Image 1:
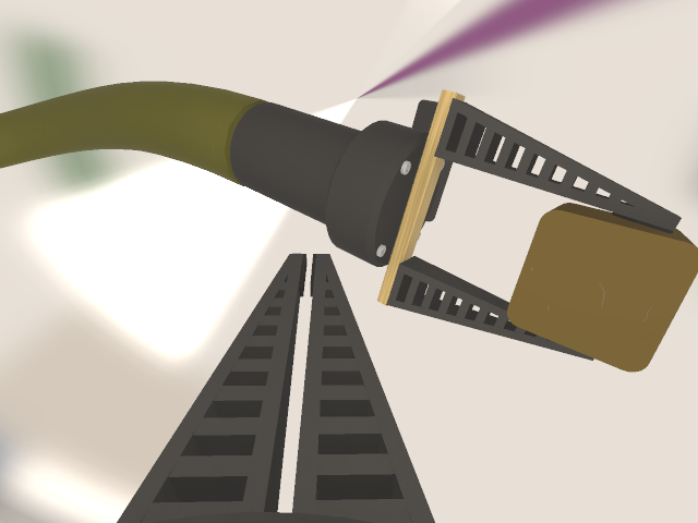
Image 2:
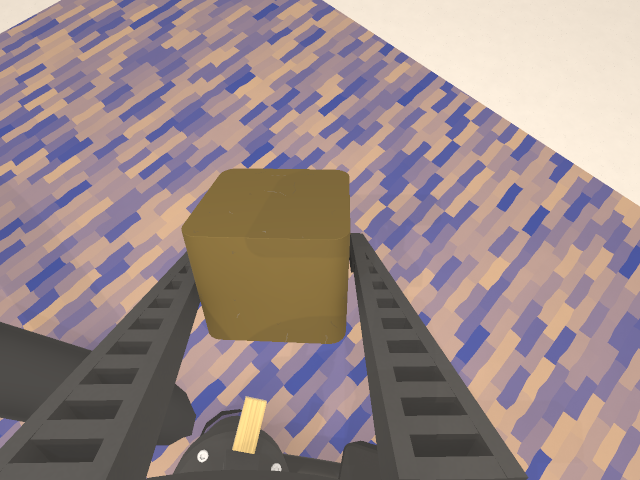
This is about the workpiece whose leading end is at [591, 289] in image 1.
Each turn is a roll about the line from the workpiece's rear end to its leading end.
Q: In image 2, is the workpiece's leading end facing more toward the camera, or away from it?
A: Away

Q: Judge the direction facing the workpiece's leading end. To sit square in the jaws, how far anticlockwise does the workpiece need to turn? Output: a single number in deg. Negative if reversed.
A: -5

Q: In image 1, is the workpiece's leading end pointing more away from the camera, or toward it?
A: Toward
